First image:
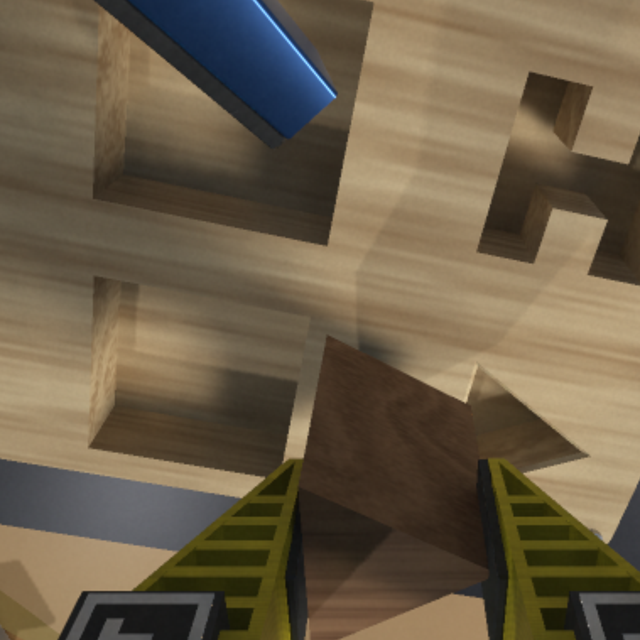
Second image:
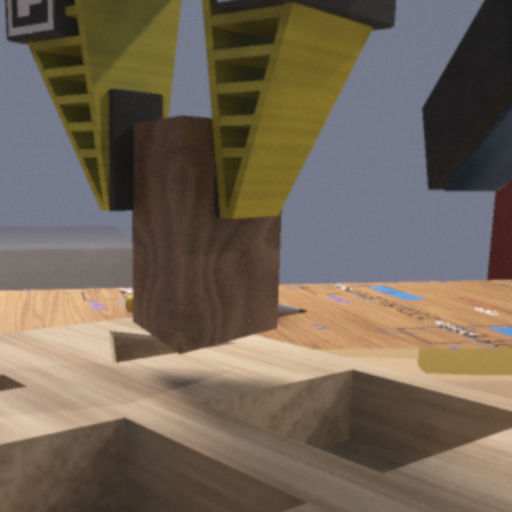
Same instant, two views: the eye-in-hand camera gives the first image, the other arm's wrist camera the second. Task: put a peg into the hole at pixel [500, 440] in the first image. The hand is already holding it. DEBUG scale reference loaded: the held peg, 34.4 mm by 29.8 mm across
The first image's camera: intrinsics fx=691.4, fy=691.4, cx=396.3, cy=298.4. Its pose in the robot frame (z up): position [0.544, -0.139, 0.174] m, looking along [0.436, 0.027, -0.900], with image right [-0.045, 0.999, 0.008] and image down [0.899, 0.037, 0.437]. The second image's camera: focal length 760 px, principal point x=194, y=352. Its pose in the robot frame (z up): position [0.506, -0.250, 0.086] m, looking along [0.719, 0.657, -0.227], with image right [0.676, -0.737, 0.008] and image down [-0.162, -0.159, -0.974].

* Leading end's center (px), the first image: x=377, y=405
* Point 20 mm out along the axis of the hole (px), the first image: x=513, y=499
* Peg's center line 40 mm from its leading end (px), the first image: x=370, y=548
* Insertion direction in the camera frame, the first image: [-0.01, -0.44, 0.90]
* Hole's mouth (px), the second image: x=153, y=344
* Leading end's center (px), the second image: x=196, y=333
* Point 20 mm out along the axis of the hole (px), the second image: x=153, y=269
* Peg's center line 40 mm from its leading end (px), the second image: x=199, y=147
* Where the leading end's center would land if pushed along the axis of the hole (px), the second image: x=196, y=374
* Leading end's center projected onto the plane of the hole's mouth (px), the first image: x=378, y=381

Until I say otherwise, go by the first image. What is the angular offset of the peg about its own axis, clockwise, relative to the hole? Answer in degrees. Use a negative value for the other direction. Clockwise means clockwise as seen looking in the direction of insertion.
-13

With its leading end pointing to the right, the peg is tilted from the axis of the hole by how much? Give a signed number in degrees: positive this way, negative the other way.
0

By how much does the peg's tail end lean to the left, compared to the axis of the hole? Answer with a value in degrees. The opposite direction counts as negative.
0

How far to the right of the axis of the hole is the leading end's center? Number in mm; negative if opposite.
-26.4

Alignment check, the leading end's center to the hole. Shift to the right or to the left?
Right

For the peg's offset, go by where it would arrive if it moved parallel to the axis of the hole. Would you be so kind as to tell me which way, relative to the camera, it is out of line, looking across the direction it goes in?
Toward the camera

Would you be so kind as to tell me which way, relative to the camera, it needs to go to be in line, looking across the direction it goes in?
Away from the camera
